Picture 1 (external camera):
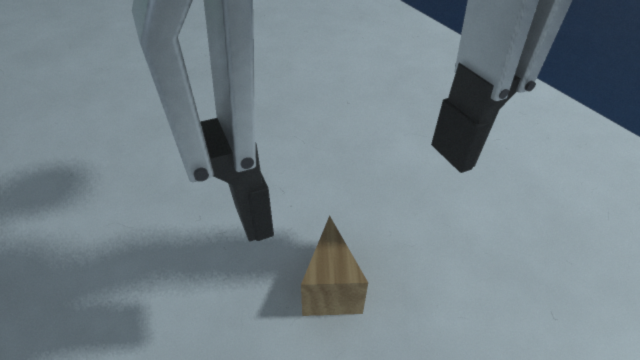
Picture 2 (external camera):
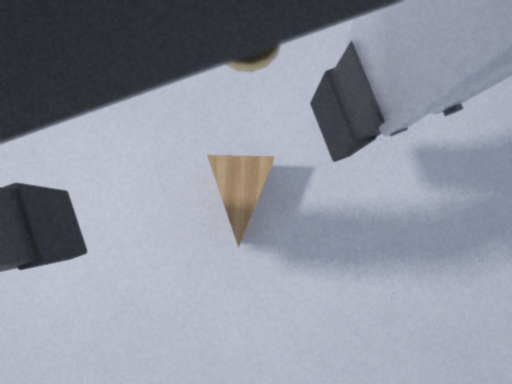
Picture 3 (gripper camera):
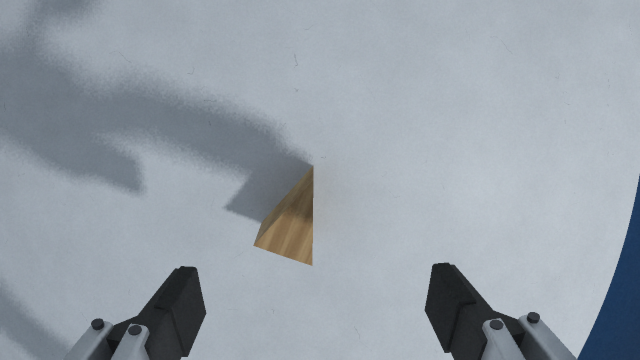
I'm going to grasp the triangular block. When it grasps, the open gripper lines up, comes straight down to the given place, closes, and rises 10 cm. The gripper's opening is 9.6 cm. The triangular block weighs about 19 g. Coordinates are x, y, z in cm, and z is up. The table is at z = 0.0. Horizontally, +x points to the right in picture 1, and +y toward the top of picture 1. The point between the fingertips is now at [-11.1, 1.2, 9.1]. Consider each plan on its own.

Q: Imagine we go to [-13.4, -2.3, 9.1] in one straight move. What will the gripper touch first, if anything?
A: Nothing

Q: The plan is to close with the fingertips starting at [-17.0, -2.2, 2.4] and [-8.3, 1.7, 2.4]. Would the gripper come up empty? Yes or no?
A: No

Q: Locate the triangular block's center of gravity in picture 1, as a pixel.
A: [331, 275]

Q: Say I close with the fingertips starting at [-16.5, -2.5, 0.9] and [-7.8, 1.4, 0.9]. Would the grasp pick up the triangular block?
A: Yes.

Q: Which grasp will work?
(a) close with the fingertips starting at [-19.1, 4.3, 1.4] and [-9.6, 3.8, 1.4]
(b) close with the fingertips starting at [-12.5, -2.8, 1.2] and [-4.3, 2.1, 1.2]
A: (a)

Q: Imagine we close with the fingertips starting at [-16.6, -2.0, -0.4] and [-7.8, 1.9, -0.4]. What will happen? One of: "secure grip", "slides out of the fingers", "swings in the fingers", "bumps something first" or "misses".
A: bumps something first

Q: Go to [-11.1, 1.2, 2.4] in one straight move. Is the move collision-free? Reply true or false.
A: true

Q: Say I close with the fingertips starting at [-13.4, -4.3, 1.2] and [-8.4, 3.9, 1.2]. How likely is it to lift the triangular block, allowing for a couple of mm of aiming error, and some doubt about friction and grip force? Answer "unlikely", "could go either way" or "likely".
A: could go either way
